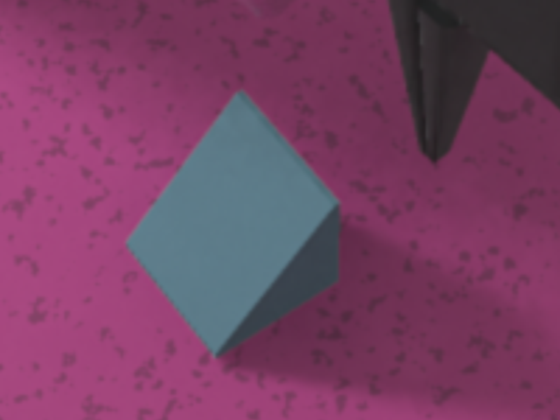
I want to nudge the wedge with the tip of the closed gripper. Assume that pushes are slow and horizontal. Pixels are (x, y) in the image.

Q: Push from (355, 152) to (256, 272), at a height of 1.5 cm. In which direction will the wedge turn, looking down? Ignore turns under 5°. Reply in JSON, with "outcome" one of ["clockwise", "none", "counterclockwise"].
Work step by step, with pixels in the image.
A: In the image, it goes mostly down.
The center of mass is at (248, 226).
The push's line passes right of the center of mass.
Pushing down, right of the center of mass, turns it clockwise.
Answer: {"outcome": "clockwise"}
